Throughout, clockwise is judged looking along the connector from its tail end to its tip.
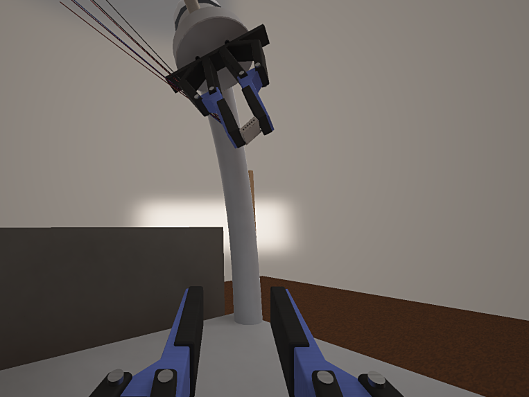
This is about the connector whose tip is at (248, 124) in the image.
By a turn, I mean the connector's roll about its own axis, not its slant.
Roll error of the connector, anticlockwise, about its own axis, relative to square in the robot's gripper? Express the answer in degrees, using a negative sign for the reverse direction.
-19

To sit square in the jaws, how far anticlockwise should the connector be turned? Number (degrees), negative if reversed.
+19

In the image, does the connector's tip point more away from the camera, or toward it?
Toward
